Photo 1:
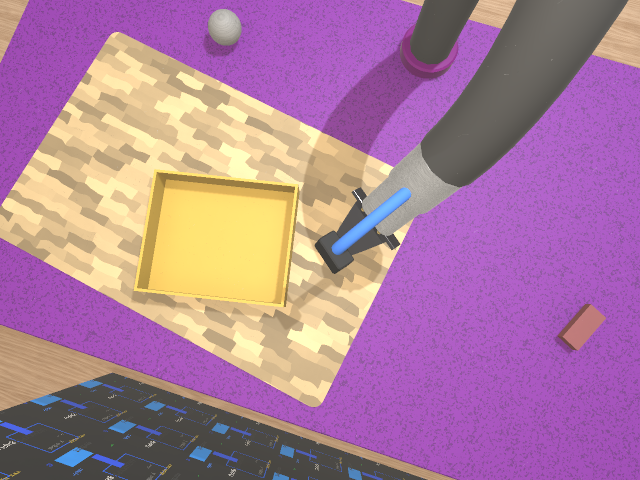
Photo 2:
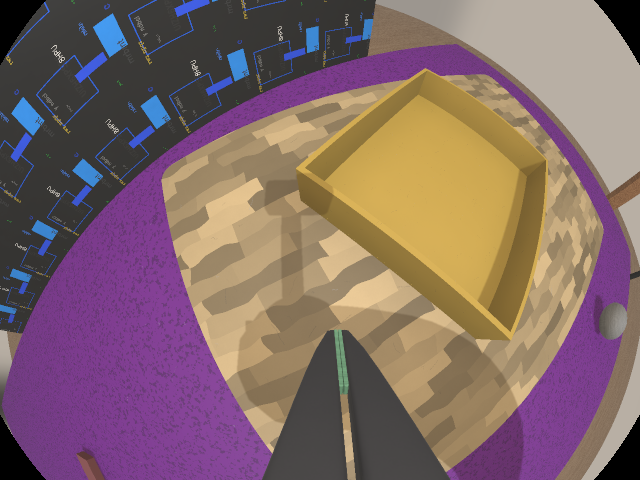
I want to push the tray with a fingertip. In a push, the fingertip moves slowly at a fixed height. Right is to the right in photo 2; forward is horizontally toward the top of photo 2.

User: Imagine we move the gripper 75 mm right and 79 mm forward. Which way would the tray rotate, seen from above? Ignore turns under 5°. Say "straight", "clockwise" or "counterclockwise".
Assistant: straight
